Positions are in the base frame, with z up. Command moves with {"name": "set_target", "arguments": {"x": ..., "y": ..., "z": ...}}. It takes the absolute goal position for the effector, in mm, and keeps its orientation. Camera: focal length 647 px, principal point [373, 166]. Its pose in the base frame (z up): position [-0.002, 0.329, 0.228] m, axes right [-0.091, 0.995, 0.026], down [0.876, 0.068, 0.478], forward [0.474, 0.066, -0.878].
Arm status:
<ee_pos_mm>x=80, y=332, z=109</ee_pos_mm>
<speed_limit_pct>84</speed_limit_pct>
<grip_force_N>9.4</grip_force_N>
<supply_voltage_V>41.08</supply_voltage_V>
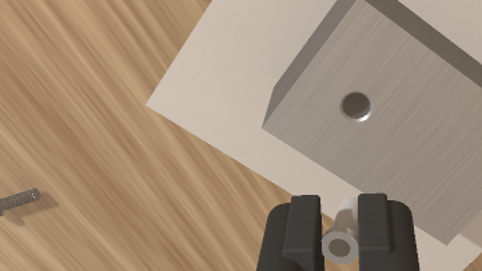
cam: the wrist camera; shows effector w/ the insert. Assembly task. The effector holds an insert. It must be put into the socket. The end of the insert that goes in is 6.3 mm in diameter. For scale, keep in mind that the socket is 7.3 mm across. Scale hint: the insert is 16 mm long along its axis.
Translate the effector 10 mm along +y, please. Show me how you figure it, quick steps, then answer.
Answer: Now at x=80, y=332, z=109
Move by x=0, y=10, z=0
x: 80 + 0 = 80
y: 332 + 10 = 342
z: 109 + 0 = 109
=> {"name": "set_target", "arguments": {"x": 80, "y": 342, "z": 109}}
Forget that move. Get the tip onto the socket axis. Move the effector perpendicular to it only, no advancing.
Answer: {"name": "set_target", "arguments": {"x": 65, "y": 332, "z": 109}}
